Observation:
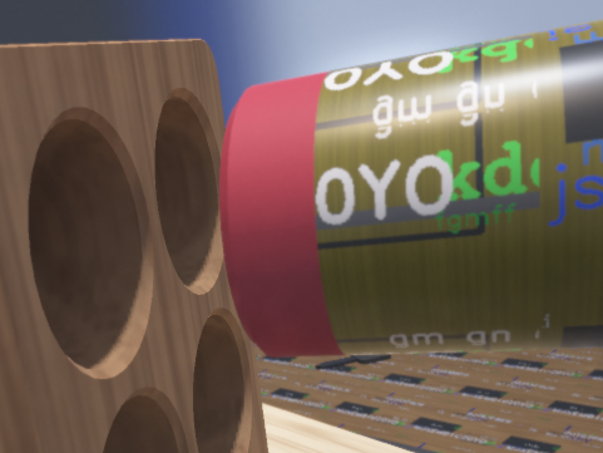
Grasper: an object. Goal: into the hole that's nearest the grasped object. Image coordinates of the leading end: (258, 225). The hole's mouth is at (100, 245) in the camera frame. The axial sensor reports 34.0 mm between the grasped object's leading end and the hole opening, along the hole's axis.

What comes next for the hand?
It's lined up and straight, so push it straight in.
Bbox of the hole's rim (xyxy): [34, 117, 150, 369]
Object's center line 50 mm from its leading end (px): (561, 193)
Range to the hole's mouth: 16.6 cm
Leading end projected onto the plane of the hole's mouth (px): (99, 242)
